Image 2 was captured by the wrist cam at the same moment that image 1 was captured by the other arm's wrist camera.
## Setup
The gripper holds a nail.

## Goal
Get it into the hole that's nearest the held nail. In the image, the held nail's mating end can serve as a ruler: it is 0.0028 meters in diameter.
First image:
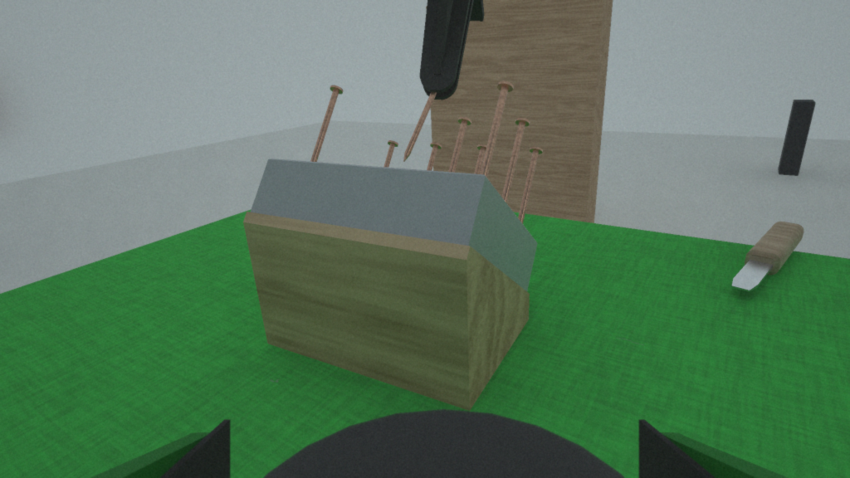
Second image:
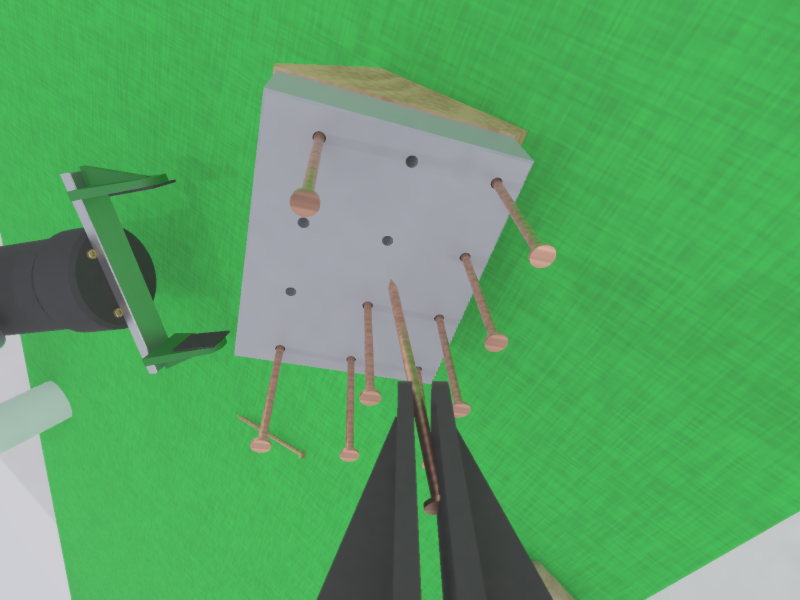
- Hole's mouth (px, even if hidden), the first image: (390, 202)
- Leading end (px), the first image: (403, 161)
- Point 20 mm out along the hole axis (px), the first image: (401, 163)
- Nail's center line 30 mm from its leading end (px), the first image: (426, 109)
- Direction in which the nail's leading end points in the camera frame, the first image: [-0.36, 0.90, -0.24]
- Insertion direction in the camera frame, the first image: [-0.25, 0.95, -0.19]
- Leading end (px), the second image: (390, 279)
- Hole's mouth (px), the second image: (387, 240)
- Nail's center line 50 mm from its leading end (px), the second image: (423, 429)
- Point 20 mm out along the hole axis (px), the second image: (391, 274)
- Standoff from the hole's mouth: 21.0 mm
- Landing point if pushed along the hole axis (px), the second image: (387, 243)
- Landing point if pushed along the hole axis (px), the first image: (392, 202)
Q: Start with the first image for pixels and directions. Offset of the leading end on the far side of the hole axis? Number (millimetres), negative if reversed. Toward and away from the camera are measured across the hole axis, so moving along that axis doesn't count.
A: -0.5
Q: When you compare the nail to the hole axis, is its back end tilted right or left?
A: Right
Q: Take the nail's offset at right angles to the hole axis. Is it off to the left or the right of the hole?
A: right
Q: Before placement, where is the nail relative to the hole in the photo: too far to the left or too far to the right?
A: It's too far to the right.
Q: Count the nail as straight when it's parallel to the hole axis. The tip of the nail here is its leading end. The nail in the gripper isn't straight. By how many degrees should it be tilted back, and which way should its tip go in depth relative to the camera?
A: 3°, tip away from the camera
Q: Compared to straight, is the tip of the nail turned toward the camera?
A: Yes
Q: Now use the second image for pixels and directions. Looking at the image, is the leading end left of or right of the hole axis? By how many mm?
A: Left, 0.3 mm
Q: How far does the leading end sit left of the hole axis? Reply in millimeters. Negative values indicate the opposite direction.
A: 0.3
